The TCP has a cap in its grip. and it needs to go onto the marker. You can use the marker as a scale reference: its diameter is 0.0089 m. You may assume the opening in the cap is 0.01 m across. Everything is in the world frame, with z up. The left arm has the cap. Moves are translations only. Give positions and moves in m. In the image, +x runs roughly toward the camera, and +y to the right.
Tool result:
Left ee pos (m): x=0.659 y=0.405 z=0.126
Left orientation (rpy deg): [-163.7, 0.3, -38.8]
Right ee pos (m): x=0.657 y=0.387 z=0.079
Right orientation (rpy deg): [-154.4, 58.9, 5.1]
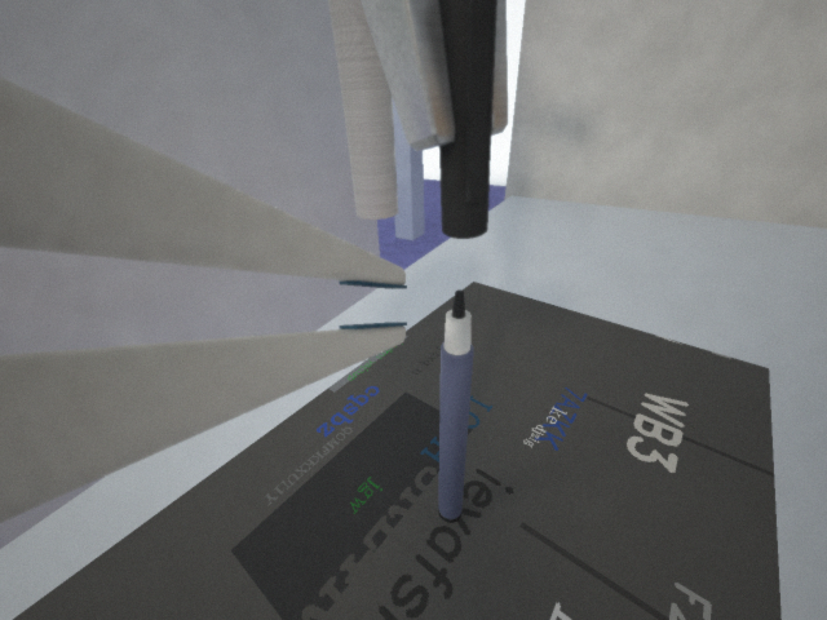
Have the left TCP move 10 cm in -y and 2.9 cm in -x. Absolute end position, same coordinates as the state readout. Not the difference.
x=0.630 y=0.305 z=0.126
